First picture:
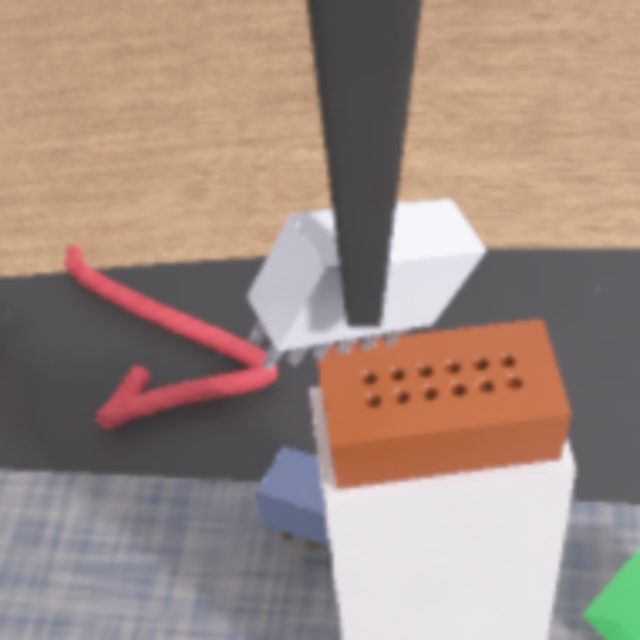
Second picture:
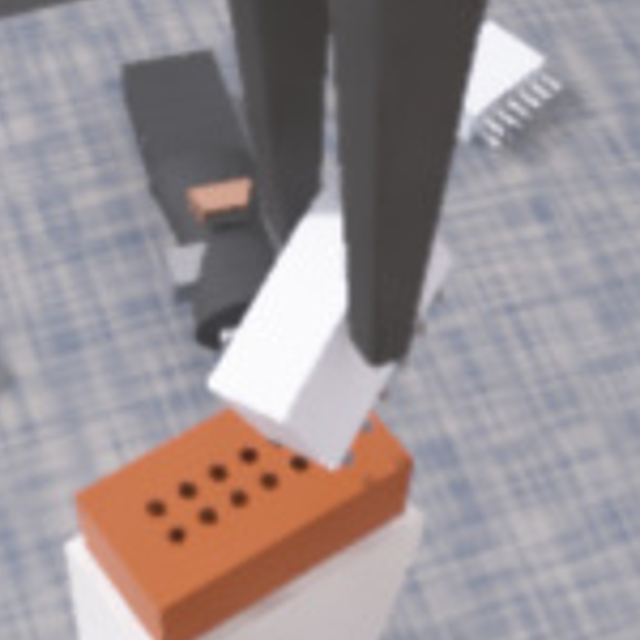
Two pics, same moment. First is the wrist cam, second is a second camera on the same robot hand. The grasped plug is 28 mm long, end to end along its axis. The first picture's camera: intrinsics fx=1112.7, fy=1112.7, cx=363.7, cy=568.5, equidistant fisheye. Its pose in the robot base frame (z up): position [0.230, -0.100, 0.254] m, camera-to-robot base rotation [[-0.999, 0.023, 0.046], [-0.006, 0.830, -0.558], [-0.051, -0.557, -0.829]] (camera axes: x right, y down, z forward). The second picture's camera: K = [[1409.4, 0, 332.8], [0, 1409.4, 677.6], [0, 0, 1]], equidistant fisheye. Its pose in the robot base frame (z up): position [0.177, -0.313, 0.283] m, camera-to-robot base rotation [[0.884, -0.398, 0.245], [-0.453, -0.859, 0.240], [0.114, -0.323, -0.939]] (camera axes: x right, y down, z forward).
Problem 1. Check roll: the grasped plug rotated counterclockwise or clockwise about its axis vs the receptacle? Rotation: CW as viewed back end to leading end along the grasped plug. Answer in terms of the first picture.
Counterclockwise

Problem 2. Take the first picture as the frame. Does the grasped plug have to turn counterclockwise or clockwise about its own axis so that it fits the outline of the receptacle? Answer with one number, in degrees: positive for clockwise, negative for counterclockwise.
+21.6

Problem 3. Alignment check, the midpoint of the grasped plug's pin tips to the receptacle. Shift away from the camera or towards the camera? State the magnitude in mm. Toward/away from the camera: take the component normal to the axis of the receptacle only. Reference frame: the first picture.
0 mm

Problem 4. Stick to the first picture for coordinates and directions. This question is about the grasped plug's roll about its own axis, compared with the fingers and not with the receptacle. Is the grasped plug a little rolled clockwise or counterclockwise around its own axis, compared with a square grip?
Counterclockwise

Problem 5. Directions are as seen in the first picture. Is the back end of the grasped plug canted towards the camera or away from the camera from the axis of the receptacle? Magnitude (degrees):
2.6° away

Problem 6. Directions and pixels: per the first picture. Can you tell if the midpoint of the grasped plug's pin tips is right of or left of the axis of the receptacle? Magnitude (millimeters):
20 mm left

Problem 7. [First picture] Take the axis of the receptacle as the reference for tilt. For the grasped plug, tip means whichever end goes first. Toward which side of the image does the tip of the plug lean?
Left

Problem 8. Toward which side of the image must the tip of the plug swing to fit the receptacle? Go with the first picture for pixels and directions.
Right

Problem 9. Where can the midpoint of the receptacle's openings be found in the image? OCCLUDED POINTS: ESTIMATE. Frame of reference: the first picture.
x=441, y=379

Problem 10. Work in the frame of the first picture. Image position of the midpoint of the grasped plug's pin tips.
x=324, y=341

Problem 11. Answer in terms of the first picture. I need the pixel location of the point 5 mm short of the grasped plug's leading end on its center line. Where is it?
x=335, y=322

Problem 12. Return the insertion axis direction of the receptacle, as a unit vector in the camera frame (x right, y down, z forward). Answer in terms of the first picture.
[0.03, 0.46, 0.89]

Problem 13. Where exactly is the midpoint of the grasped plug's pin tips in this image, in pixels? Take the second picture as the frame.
x=377, y=371

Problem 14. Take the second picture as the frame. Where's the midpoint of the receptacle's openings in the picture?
x=245, y=475

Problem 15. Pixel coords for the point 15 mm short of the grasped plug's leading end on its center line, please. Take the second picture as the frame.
x=343, y=328

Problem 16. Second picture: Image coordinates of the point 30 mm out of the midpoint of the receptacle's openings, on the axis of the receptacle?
x=243, y=342

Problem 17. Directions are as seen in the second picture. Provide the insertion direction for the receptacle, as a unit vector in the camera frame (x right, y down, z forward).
[-0.05, 0.41, 0.91]

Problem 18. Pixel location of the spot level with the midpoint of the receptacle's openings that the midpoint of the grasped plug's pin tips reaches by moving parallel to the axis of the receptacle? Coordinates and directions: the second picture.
x=371, y=421

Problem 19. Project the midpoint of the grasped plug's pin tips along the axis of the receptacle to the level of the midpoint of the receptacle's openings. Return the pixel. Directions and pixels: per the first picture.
x=328, y=383

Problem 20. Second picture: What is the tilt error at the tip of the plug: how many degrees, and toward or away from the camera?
16.0° away from the camera

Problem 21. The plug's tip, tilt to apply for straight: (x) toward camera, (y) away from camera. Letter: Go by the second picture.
x

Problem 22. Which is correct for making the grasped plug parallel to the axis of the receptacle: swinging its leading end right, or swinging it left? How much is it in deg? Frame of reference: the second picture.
20.6° left
